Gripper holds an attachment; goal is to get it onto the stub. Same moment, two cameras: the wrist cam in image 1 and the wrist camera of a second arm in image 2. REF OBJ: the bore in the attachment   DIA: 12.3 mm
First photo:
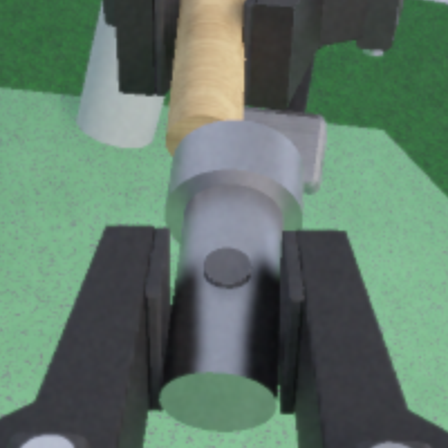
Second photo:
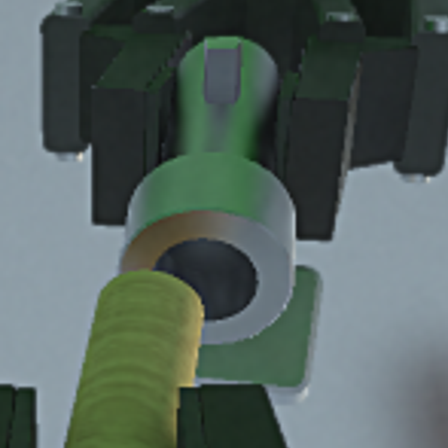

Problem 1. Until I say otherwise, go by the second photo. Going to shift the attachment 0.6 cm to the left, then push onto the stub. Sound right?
No. Swing the attachment's tail end 3° toward the viewer, pivoting on its leading end. Then make that move, and slide it straight on.
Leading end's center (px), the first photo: (237, 170)
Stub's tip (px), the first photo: (203, 143)
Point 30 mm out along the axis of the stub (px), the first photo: (192, 300)
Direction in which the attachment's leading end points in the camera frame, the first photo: [0.06, -0.80, 0.60]
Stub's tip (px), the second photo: (150, 310)
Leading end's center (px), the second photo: (204, 281)
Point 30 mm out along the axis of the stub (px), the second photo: (181, 145)
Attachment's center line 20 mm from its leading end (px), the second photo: (216, 178)
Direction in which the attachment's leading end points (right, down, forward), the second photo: [-0.13, 0.77, -0.63]
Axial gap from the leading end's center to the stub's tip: 0.6 cm
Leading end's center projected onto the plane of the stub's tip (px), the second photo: (199, 317)
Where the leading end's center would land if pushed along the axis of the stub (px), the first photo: (238, 142)
